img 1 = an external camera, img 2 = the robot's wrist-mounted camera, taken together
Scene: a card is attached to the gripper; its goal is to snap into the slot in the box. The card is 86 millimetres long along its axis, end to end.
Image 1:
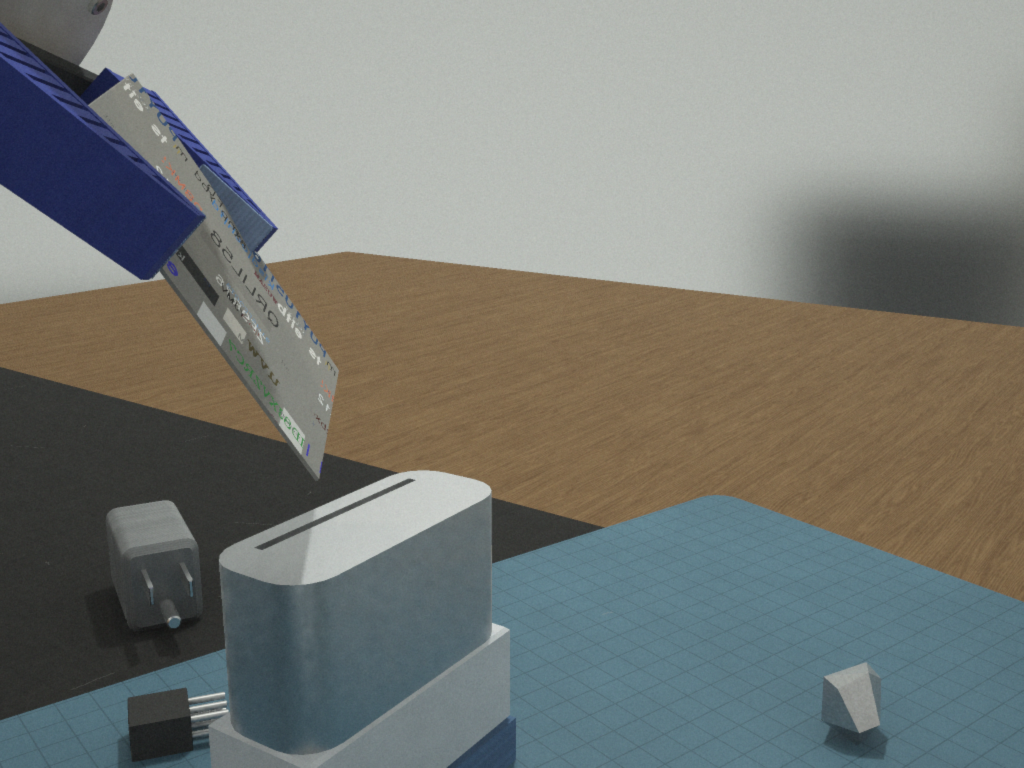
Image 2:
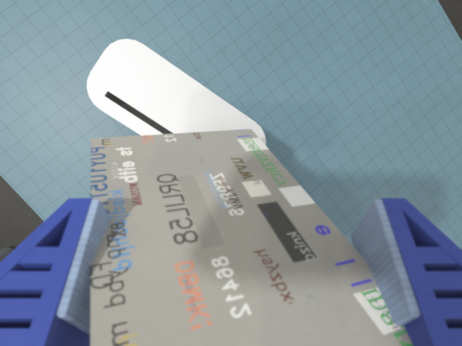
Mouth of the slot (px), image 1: (341, 511)
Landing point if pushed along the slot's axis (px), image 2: (178, 135)
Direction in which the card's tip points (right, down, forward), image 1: [0.47, 0.78, 0.42]
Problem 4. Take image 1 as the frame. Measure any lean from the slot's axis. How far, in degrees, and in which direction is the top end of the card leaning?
30° to the left
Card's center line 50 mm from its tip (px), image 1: (203, 245)
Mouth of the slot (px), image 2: (166, 132)
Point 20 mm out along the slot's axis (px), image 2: (163, 130)
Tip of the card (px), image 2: (177, 134)
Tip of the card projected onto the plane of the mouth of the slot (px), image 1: (333, 518)
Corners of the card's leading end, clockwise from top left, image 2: (95, 137), (247, 128), (247, 131), (96, 140)
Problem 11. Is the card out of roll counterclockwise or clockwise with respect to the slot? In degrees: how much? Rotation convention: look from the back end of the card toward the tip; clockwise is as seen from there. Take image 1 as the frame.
Counterclockwise, 34°
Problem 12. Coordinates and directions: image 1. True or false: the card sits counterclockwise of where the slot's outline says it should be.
True.
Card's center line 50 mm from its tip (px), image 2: (225, 238)
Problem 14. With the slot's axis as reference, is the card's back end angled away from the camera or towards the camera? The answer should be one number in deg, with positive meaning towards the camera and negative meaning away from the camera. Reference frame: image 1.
8
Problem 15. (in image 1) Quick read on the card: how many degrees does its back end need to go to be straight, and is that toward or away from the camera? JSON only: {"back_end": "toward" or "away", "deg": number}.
{"back_end": "away", "deg": 8}
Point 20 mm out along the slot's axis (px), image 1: (338, 433)
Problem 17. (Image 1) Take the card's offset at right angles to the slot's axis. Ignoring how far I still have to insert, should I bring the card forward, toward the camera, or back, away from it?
I should bring it back.
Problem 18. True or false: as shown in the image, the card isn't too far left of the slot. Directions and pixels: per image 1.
False
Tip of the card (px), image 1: (328, 420)
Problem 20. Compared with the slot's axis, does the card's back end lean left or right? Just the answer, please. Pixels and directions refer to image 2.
Right
